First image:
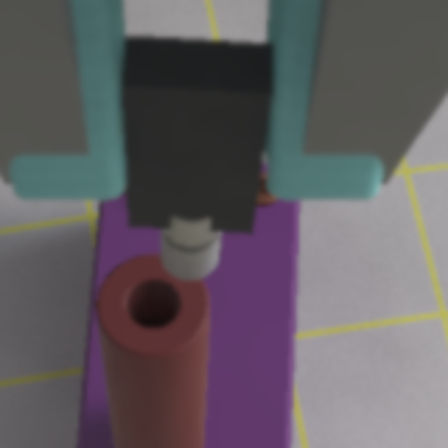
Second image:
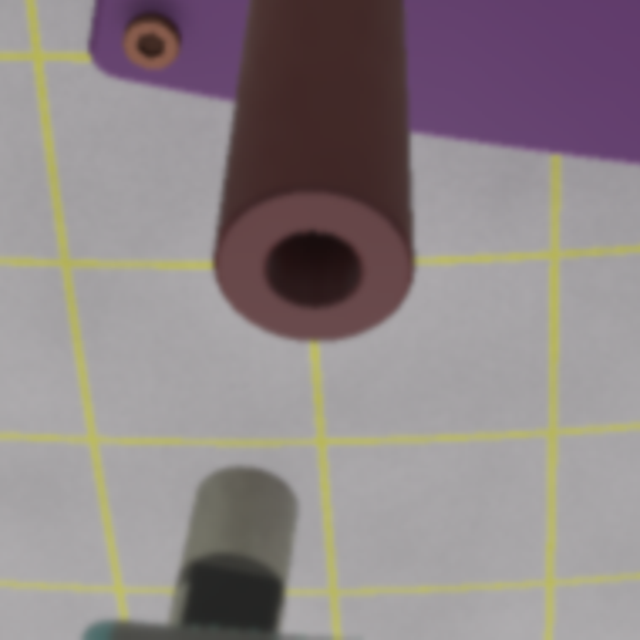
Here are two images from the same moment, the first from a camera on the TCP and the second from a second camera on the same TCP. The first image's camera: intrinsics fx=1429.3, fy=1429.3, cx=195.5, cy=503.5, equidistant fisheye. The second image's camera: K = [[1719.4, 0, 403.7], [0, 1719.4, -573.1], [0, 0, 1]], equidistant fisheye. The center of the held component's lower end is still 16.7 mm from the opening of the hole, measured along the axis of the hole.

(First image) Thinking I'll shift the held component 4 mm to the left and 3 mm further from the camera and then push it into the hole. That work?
No. Swing the held component's back end 3.3° further from the camera, pivoting on its tip. Then make that move, and slide it straight in.
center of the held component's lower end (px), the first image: (189, 254)
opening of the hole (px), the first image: (152, 303)
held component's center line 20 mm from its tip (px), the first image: (194, 157)
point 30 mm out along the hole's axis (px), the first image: (146, 159)
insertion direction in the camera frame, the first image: [-0.01, 0.27, 0.96]
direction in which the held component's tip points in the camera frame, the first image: [-0.02, 0.22, 0.98]
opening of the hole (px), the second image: (313, 269)
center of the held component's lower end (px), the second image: (247, 499)
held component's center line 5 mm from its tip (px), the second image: (235, 565)
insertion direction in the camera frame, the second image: [-0.02, -0.14, 0.99]
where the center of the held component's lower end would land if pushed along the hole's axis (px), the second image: (264, 312)
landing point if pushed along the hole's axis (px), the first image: (188, 326)
